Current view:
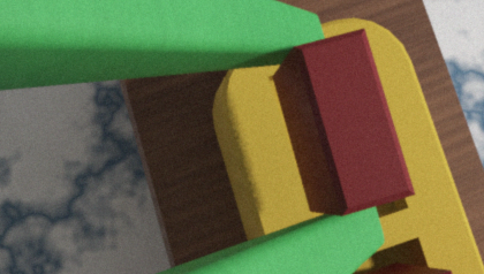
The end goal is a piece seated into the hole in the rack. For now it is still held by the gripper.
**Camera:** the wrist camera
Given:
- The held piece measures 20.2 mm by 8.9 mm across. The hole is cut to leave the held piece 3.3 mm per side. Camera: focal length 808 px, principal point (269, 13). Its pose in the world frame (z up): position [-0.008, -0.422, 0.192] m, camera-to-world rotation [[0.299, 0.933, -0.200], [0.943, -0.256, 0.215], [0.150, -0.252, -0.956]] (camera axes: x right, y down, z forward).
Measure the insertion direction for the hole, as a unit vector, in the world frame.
[0.00, 0.00, -1.00]
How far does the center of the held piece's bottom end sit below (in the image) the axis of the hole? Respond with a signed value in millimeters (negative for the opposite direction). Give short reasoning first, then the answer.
Leading end at (319, 135), hole at (337, 141)
Gap along the axis ≈ 11.5 mm
Pushed straight in, it lands at (304, 143)
Its miss has a component of 1.9 px toward the bottom of the picture
Scale that way ≈ 6.24 px/mm
Offset = 1.9 / 6.24 = 0.3 mm
So: 0.3
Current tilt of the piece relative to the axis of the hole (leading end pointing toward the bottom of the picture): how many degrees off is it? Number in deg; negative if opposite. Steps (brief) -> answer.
Leading end at (319, 135)
20 mm back along its center line: (344, 123)
If it were straight, that would be at (352, 117)
The difference has a component of 6.0 px toward the bottom of the picture
At about 8.11 px/mm, that's 6.0 / 8.11 = 0.7 mm
Its rear end leans asin(0.7 / 20) = 2° that way, so its leading end points toward the top of the picture
So: -2
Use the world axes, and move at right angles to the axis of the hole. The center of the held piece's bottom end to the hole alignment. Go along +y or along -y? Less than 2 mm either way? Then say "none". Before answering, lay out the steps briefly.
Move right ≈ 5.6 mm, along [0.30, 0.95, 0.00]
Move toward the bottom of the picture ≈ -0.3 mm, along [0.95, -0.30, 0.00]
y: 5.6 × 0.95 + -0.3 × -0.3 = 5.4 mm
So: +y
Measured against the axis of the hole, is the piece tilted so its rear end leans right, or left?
left
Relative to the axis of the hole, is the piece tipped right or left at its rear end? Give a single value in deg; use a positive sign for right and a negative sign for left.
-3
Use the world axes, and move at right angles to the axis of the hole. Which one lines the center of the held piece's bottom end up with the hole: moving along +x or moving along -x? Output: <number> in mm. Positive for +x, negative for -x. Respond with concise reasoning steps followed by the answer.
Move right ≈ 5.6 mm, along [0.30, 0.95, 0.00]
Move toward the bottom of the picture ≈ -0.3 mm, along [0.95, -0.30, 0.00]
x: 5.6 × 0.3 + -0.3 × 0.95 = 1.4 mm
So: 1.4
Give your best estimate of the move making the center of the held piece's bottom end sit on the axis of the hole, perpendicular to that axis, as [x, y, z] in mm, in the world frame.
[1.4, 5.4, 0.0]
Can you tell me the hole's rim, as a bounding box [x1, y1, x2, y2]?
[268, 51, 408, 238]
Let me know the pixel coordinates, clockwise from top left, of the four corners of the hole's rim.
(268, 76), (355, 51), (408, 208), (319, 238)
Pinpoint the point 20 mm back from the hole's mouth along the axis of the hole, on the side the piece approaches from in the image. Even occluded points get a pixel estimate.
(371, 127)
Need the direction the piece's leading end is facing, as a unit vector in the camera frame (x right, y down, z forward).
[-0.10, 0.22, 0.97]
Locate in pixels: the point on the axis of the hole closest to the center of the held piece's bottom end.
(355, 133)
